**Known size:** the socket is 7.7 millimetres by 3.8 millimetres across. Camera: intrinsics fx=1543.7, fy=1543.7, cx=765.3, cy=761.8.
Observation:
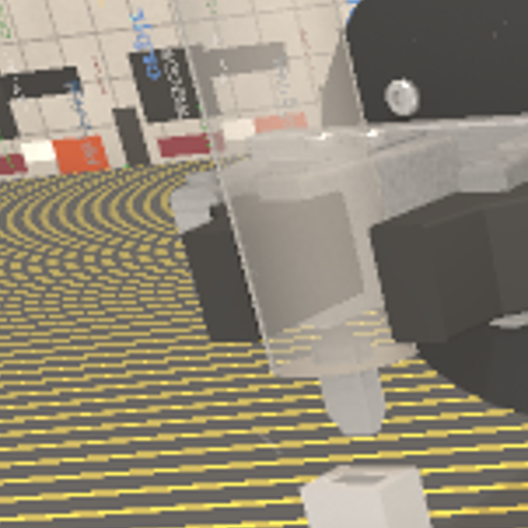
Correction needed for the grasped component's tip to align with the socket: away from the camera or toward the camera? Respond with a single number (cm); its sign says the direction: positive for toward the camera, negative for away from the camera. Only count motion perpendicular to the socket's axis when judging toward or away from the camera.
-0.14

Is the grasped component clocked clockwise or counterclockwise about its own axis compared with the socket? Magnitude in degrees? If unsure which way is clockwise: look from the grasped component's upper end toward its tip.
Unclear from this view: probably between 29 degrees clockwise and 0 degrees. I'd look again from closer, or from another side.

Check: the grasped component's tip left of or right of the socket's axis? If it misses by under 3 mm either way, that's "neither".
neither

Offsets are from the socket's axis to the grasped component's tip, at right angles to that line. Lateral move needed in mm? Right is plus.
-1.8 mm

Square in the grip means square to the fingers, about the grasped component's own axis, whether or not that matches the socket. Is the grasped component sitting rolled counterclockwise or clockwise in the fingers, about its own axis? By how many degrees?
Can't tell exactly from this view: somewhere between 14 degrees clockwise and 15 degrees counterclockwise. A closer look or another angle would help.
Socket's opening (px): (358, 477)
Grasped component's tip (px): (362, 433)
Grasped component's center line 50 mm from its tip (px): (256, 6)
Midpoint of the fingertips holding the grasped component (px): (311, 286)
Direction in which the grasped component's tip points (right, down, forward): [0.13, 0.89, 0.44]
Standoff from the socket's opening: 0.61 cm
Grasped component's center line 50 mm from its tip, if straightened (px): (258, 5)
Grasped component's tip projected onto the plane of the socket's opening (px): (373, 478)
